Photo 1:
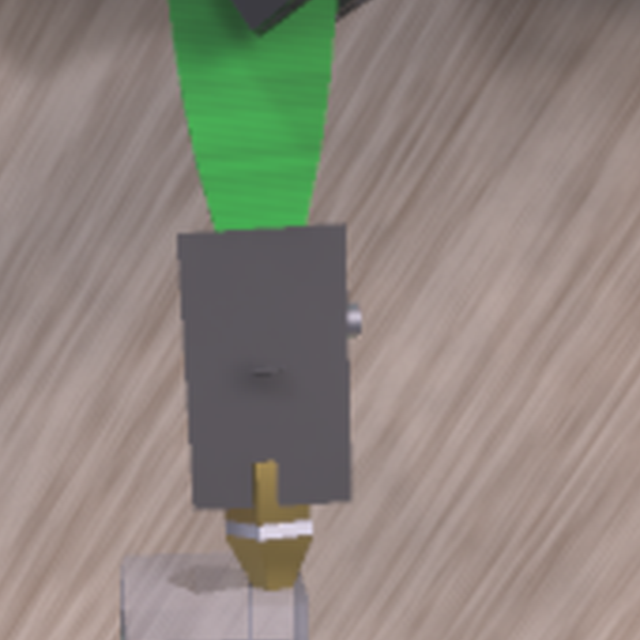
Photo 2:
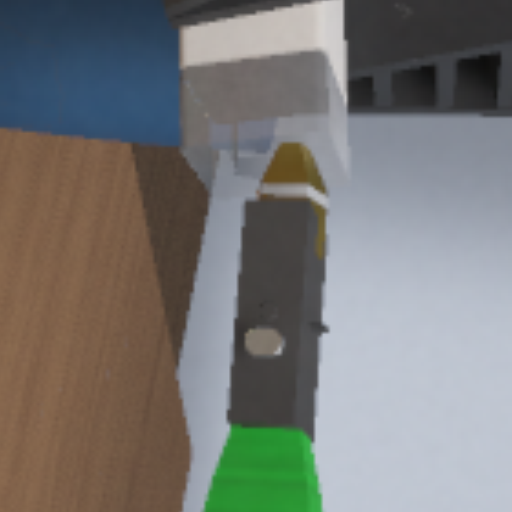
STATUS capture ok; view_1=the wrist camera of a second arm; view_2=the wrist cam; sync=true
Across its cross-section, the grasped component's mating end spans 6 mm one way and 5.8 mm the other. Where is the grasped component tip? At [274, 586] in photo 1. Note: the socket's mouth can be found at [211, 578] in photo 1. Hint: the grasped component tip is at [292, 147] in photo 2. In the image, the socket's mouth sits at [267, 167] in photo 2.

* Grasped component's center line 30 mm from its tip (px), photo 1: [254, 128]
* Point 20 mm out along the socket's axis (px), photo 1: [205, 291]
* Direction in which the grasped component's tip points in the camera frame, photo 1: [0.06, 0.97, 0.25]
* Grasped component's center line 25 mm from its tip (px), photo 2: [270, 447]
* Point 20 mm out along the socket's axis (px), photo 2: [273, 395]
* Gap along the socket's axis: 0.3 mm
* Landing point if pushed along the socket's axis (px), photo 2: [292, 144]
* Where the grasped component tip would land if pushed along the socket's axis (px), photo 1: [274, 590]

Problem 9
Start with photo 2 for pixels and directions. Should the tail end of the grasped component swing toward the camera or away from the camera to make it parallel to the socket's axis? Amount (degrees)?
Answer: Toward, 3 deg

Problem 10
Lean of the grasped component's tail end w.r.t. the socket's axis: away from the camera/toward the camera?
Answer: Away

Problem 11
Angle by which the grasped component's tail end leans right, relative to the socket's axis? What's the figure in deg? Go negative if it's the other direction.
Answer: -6

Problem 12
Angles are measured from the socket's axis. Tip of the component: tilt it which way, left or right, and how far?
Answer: 6° to the left

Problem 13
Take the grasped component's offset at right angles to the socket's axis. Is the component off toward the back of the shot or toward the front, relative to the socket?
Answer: Toward the front

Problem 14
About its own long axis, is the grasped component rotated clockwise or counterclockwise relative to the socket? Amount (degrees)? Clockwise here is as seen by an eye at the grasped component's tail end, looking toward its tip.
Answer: Clockwise, 2 deg

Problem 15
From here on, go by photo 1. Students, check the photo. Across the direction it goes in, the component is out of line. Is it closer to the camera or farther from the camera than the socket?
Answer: Closer

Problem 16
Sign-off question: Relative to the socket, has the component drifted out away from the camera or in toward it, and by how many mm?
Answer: In toward the camera, 2.7 mm

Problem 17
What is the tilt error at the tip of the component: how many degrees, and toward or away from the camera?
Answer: 6° toward the camera

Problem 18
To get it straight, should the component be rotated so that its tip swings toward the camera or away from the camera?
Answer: Away from the camera
